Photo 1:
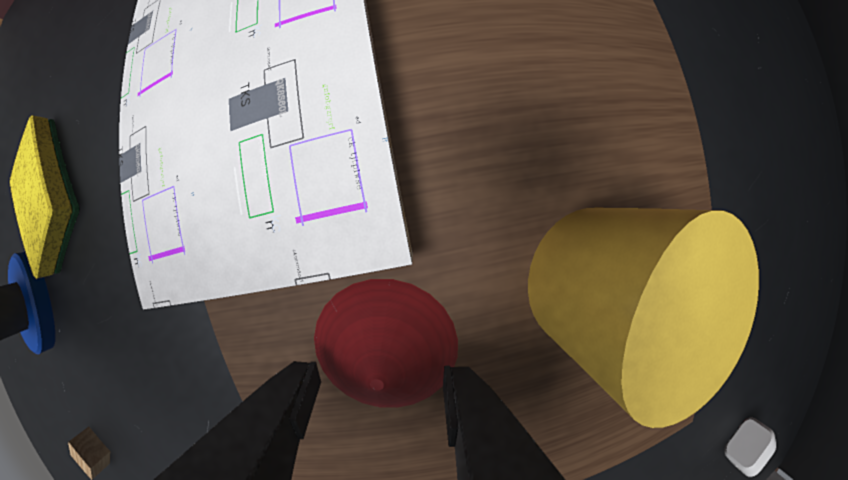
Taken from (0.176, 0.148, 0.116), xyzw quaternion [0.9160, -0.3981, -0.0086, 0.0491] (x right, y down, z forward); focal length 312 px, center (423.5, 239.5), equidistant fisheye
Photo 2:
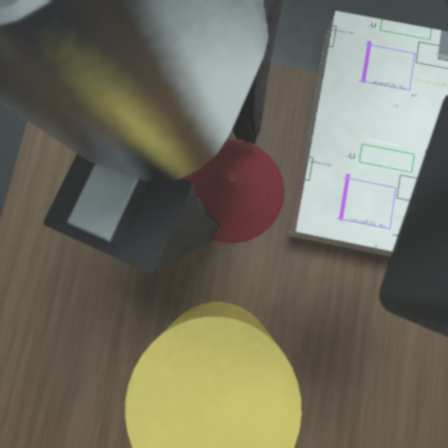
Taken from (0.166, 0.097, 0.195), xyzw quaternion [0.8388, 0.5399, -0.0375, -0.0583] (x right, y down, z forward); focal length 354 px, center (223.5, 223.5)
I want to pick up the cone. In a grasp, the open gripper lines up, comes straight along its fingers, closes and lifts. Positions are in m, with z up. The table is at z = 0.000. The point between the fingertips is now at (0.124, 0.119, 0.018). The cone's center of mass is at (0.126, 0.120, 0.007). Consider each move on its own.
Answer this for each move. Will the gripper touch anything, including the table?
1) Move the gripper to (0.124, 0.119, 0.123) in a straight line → No
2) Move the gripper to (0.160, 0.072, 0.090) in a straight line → No
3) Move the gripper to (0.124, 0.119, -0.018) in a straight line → Yes
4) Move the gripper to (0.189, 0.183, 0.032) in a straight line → No
